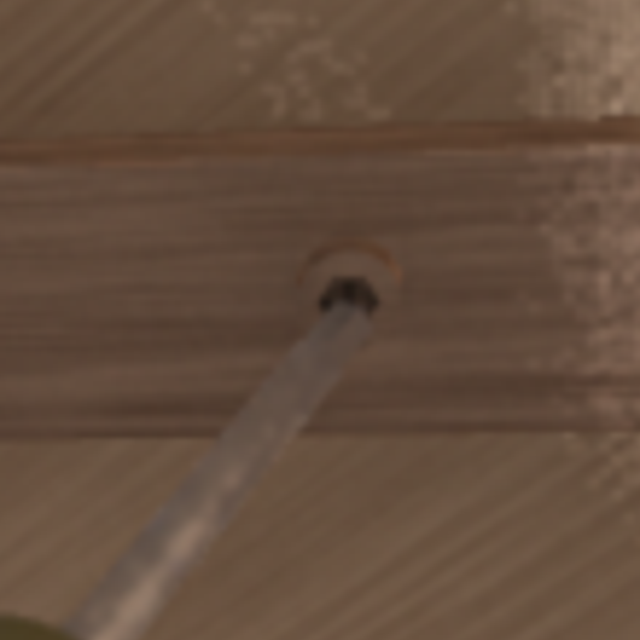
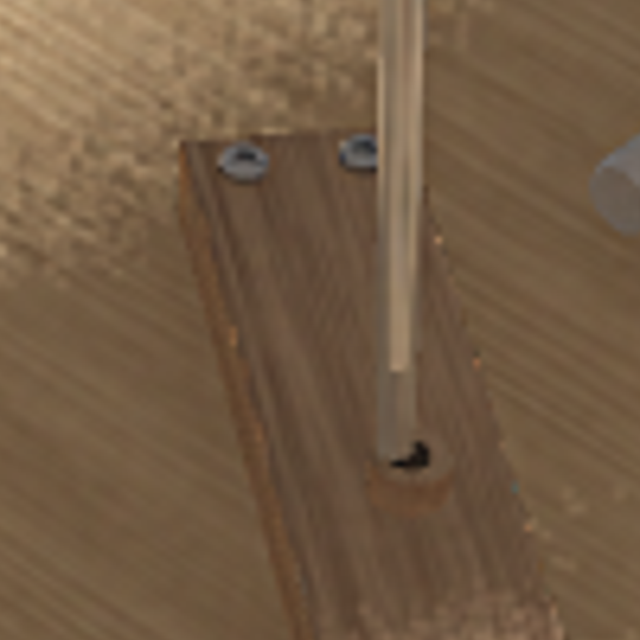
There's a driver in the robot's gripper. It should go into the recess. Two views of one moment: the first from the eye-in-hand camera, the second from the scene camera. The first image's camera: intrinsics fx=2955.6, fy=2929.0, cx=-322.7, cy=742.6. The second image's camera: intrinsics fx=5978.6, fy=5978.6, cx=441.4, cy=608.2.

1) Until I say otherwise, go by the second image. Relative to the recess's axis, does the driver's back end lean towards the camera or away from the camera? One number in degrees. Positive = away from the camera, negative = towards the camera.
12
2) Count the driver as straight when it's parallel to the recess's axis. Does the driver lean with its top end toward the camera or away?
away
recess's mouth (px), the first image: (348, 301)
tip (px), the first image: (346, 324)
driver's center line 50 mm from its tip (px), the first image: (165, 552)
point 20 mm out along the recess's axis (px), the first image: (347, 381)
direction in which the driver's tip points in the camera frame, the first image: [0.42, -0.41, 0.81]
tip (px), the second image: (393, 451)
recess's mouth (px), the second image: (411, 455)
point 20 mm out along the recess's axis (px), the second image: (425, 296)
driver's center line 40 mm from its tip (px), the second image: (401, 70)
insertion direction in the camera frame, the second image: [-0.07, 0.72, 0.69]
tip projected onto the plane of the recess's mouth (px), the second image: (393, 456)
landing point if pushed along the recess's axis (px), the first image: (346, 322)
